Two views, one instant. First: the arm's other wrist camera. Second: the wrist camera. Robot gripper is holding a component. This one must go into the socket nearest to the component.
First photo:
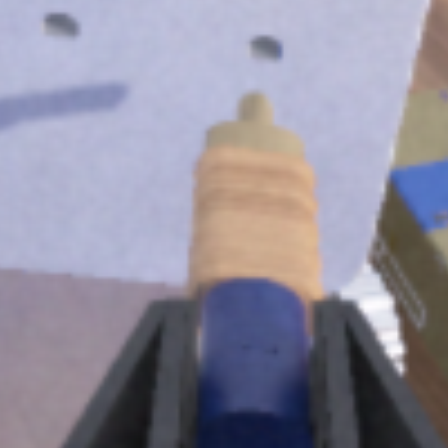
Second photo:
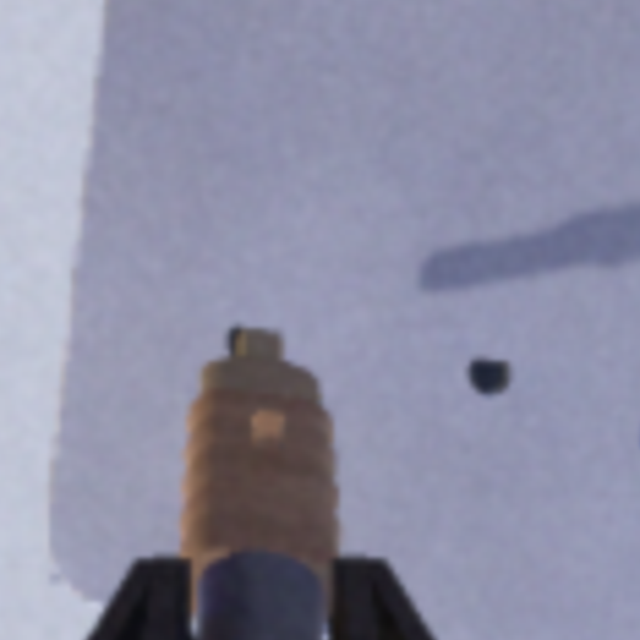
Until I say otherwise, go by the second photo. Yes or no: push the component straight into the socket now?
No. Swing the component's tail end 19.6° up in the image, pivoting on its tip. Shift the component 1.0 mm left. Then push it straight in.
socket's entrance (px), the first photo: x=264, y=51
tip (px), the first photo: x=254, y=108
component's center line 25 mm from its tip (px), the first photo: x=254, y=204
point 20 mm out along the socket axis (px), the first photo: x=264, y=180
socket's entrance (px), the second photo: x=248, y=341
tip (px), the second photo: x=260, y=340
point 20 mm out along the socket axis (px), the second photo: x=248, y=342
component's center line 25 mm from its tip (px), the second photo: x=260, y=459
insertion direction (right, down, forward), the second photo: [-0.03, -0.15, 0.99]
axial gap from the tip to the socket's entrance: 9.2 mm
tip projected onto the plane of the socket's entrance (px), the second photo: x=260, y=340
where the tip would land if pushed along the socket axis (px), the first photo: x=254, y=51
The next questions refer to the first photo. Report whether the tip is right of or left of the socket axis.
left
